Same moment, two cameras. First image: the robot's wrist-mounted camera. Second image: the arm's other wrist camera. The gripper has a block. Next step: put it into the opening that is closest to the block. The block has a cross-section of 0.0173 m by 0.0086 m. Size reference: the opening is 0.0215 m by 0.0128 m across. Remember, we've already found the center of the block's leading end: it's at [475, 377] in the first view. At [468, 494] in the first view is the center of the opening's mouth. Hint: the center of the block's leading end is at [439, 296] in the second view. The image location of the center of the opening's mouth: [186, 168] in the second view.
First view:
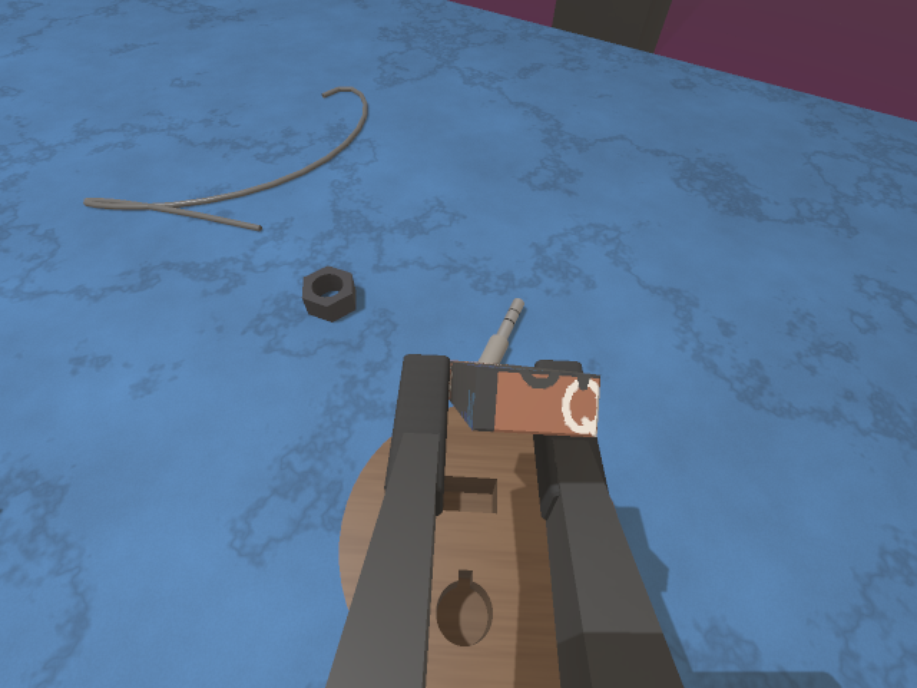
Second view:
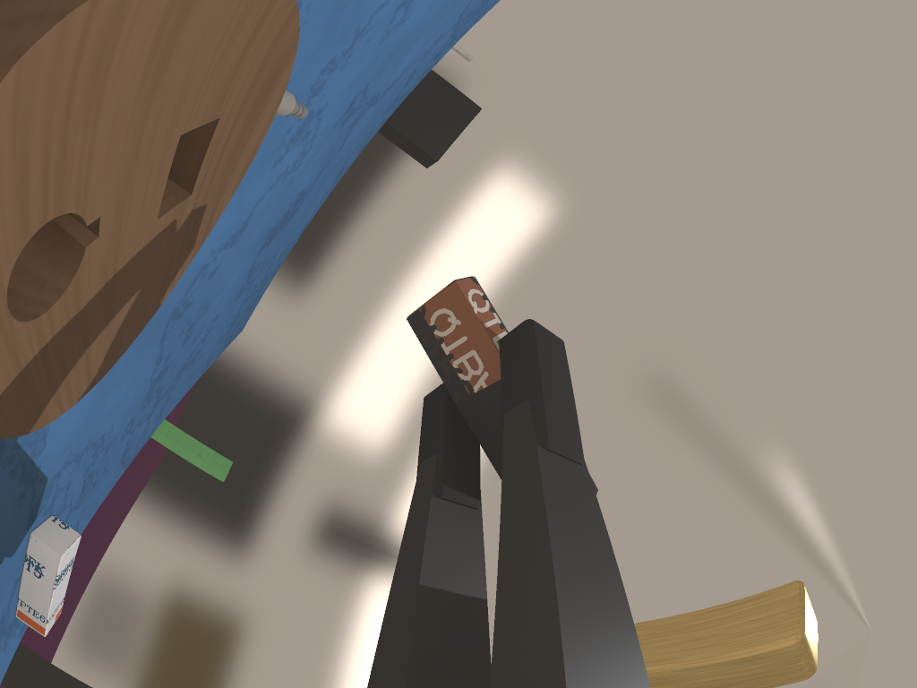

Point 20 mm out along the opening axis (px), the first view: [471, 476]
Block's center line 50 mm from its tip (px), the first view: [519, 395]
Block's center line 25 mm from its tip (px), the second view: [493, 387]
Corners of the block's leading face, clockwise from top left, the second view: [407, 316], [454, 279], [471, 276], [426, 310]
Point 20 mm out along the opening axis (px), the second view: [257, 218]
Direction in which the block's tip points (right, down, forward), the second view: [-0.51, -0.86, 0.06]
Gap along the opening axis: 63 mm
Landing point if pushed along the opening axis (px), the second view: [222, 144]
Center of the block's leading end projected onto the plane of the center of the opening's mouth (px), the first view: [465, 460]

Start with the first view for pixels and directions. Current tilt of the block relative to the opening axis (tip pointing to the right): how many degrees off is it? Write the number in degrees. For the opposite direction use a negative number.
-9

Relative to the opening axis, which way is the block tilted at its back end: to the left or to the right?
Right

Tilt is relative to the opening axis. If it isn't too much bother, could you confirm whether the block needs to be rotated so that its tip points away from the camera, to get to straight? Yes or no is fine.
No

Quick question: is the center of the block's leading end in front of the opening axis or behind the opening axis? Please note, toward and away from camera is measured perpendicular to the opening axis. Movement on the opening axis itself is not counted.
Behind

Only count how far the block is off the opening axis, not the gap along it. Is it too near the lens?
No

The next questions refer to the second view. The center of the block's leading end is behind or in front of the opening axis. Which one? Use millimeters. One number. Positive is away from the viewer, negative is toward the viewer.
9

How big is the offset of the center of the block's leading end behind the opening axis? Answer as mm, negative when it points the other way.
9

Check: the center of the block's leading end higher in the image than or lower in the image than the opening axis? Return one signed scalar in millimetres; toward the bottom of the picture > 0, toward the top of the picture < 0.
-9

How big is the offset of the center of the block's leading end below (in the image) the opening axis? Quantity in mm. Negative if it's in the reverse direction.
-9
